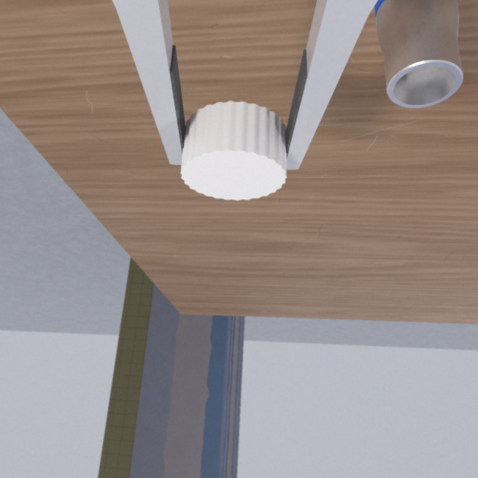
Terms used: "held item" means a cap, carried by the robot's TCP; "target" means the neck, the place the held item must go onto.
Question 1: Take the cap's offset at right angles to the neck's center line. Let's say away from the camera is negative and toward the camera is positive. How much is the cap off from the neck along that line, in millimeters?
+14.8 mm

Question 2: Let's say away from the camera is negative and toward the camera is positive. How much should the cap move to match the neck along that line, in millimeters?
-14.8 mm

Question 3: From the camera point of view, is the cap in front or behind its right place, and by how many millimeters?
In front, 14.8 mm

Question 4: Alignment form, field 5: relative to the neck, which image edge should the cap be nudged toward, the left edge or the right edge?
Right edge

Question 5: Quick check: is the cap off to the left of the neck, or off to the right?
It's off to the left.

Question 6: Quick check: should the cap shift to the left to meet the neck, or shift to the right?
It should shift to the right.

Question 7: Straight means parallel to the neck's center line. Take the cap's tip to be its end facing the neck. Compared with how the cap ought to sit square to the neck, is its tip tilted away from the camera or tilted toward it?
Toward it
